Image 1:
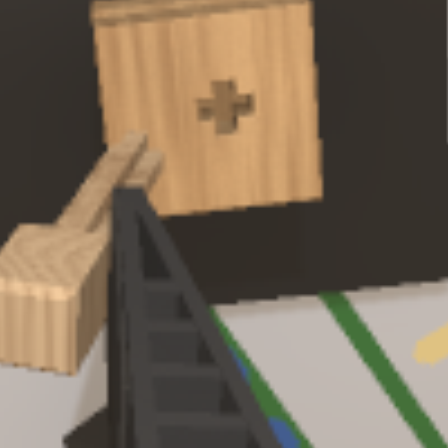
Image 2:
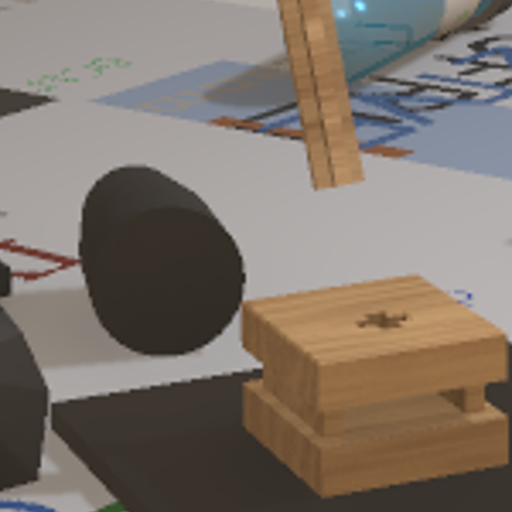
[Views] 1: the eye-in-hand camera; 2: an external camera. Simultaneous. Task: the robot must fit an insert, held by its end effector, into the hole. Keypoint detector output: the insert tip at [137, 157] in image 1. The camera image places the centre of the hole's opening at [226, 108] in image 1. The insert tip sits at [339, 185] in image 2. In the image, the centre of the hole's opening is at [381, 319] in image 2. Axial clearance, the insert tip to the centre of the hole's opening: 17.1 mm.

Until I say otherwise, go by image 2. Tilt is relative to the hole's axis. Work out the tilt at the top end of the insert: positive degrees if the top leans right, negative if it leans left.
-9°
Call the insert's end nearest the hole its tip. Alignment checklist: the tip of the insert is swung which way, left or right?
right
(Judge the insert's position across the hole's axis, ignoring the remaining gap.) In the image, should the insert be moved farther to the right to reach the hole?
Yes
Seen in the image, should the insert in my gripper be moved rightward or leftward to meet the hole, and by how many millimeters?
Rightward, 5.8 mm
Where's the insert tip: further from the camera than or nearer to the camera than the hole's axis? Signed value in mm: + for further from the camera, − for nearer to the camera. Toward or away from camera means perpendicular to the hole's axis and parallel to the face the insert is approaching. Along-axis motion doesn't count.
12.6
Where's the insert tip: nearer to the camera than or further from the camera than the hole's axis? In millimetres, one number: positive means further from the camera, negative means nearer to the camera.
12.6
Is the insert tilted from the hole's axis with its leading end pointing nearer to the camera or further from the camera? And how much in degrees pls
Nearer, 14 degrees
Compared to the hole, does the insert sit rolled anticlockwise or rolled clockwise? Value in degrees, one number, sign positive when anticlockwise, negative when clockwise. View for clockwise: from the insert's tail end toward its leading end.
-9
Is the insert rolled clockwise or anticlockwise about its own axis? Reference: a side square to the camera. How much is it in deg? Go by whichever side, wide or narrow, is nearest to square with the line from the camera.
Hard to tell from this view: probably between 0 degrees and 32 degrees anticlockwise. I'd look again from closer, or from another side.
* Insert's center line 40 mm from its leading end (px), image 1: [52, 289]
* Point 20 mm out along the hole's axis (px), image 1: [242, 148]
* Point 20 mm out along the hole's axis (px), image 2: [378, 189]
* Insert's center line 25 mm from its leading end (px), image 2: [307, 21]
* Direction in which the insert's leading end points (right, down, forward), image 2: [0.19, 0.98, 0.06]
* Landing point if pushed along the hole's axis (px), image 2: [342, 293]
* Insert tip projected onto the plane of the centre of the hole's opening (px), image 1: [131, 122]
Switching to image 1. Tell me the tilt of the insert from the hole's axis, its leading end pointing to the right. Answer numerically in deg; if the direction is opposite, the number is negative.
17
